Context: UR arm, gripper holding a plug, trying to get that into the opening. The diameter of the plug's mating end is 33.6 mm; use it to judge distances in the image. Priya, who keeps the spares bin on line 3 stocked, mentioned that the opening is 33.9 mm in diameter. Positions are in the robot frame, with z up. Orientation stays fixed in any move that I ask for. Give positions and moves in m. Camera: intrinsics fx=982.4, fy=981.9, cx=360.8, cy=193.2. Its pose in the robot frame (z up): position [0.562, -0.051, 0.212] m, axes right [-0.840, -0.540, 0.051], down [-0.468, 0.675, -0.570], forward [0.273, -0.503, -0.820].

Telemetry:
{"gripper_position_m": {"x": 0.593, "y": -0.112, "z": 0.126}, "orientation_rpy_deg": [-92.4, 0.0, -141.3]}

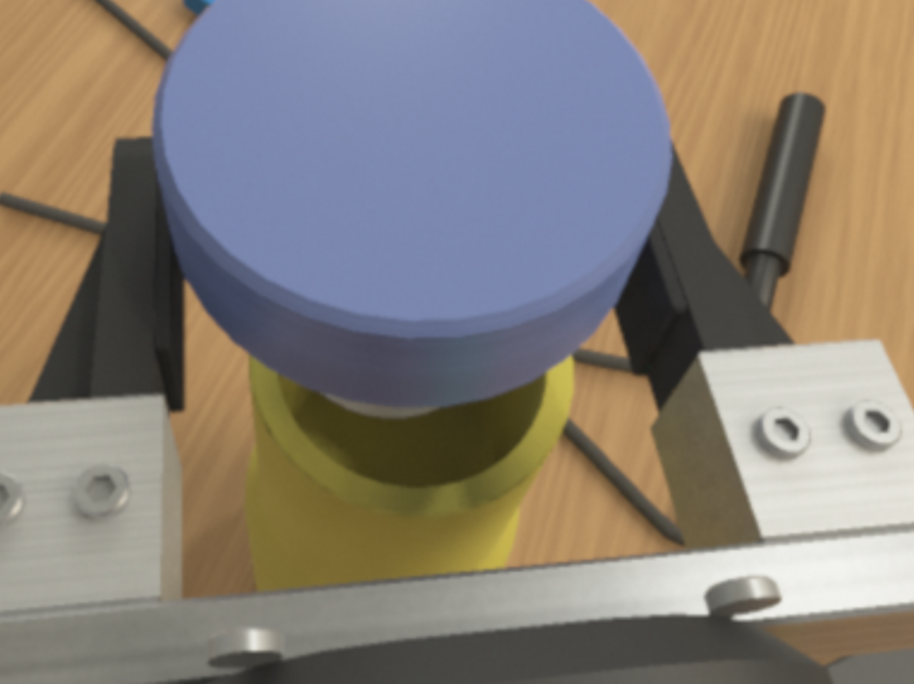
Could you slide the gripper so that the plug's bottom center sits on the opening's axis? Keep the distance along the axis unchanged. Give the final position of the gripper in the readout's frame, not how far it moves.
{"x": 0.589, "y": -0.111, "z": 0.126}
